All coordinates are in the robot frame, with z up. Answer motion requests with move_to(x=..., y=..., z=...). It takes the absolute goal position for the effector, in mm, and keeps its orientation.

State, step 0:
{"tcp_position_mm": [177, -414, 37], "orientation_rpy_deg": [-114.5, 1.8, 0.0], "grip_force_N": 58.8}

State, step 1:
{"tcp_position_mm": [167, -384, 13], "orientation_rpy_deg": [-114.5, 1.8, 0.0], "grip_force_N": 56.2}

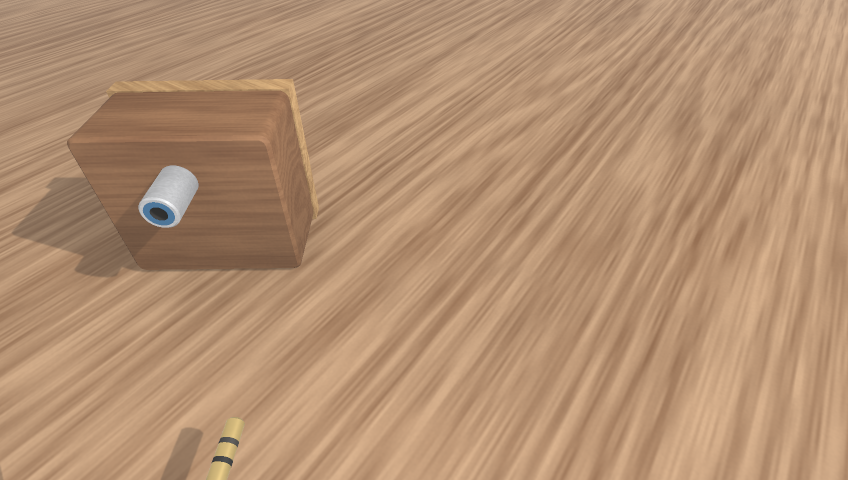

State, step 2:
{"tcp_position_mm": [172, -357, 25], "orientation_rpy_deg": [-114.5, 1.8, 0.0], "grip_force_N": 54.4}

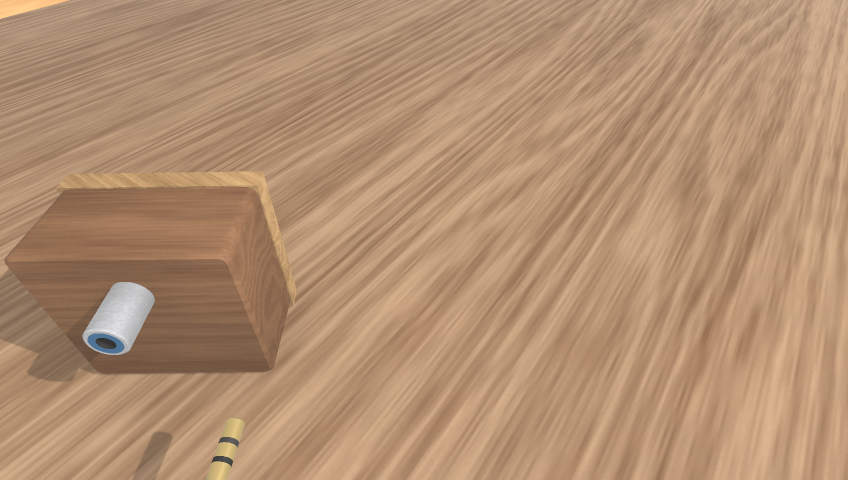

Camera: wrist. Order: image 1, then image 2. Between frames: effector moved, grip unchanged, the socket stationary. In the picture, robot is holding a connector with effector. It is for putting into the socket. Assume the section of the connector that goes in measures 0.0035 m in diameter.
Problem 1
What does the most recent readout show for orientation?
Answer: [-114.5, 1.8, 0.0]
